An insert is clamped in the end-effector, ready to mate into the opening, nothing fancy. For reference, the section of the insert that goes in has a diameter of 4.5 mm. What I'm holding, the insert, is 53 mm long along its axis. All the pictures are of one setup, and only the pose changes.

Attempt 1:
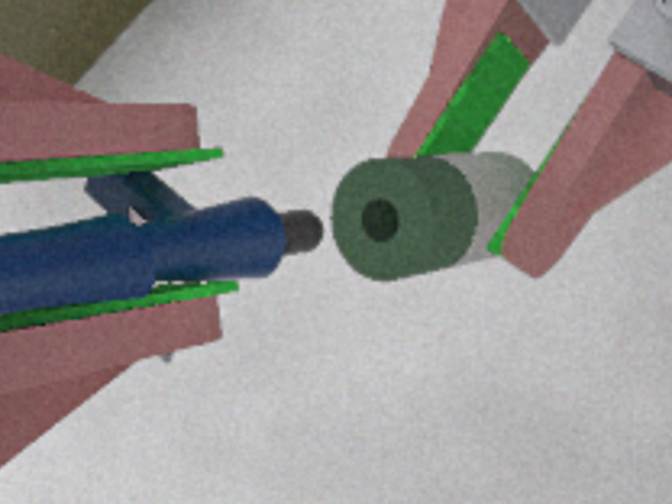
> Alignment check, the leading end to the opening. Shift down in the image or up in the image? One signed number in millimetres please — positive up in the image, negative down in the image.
0.0
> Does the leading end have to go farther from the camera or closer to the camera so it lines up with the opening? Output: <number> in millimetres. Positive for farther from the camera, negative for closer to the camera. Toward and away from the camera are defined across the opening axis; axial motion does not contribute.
0.0
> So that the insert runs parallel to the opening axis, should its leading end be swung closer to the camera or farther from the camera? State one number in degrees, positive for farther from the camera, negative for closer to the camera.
0
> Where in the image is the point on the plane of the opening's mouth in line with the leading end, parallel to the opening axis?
(380, 220)

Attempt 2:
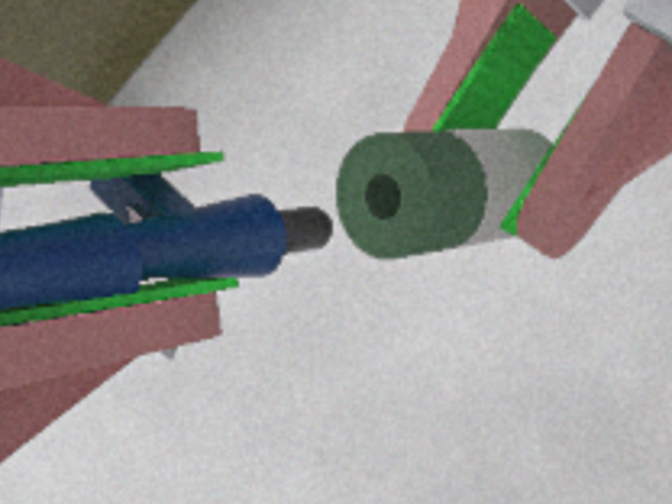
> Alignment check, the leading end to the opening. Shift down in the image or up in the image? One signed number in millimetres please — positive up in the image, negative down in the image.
2.4
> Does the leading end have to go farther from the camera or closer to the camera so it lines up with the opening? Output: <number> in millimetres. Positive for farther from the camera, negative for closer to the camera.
0.0
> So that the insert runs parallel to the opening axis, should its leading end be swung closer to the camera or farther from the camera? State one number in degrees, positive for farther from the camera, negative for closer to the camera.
0
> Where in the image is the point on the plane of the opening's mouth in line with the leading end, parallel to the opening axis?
(385, 218)

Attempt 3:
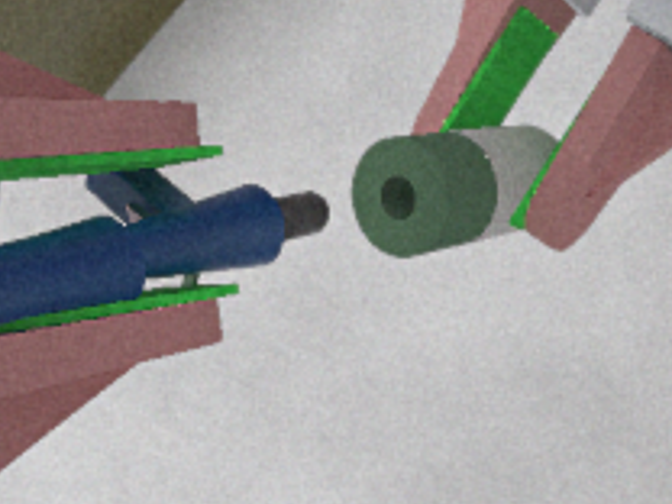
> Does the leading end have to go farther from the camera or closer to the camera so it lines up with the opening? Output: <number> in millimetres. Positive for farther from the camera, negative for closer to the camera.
1.6
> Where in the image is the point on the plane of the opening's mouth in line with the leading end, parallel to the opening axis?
(408, 195)

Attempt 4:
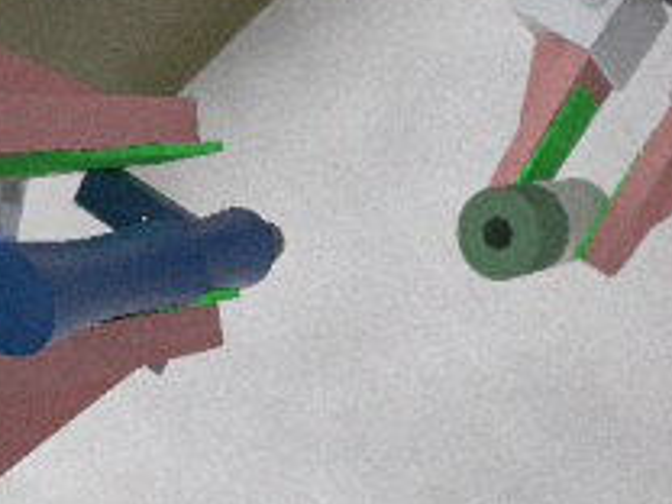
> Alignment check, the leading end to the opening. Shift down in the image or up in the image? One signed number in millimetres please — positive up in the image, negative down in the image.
-3.7
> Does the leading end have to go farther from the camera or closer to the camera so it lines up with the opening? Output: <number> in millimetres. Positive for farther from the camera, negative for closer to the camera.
1.5
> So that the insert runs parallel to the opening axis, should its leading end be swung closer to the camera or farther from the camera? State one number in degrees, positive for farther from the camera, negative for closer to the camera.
-20
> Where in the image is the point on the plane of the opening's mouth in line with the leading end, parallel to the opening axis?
(502, 207)
